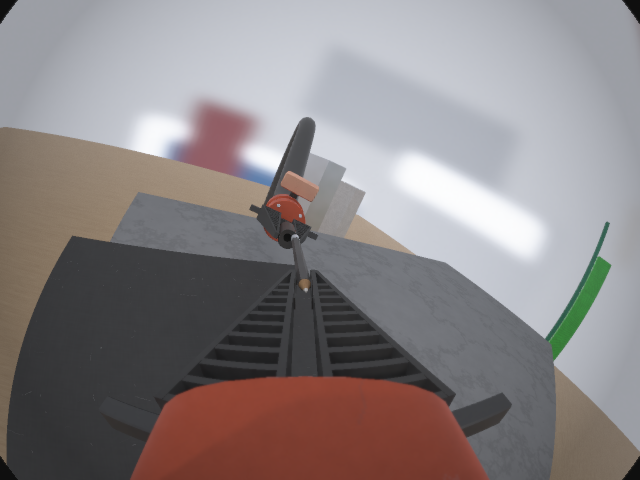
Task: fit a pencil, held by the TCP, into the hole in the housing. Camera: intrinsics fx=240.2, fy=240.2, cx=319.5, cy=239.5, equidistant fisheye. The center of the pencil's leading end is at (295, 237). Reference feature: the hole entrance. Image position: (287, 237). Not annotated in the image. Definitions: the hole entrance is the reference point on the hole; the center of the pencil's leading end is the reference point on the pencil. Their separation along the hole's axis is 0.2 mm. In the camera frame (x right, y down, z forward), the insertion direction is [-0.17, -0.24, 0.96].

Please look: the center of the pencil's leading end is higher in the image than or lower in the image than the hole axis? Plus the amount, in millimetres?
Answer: Lower, 0.4 mm
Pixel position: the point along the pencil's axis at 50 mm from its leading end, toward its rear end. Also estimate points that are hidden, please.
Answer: (297, 252)
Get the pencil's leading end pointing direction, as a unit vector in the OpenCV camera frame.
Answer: [-0.14, -0.22, 0.96]
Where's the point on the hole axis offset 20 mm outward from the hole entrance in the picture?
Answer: (288, 243)
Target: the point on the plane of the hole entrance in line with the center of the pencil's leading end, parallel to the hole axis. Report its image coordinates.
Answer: (294, 237)
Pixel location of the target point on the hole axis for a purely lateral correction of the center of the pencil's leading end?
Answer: (287, 237)
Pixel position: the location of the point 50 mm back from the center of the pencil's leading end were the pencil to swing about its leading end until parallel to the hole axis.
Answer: (299, 253)
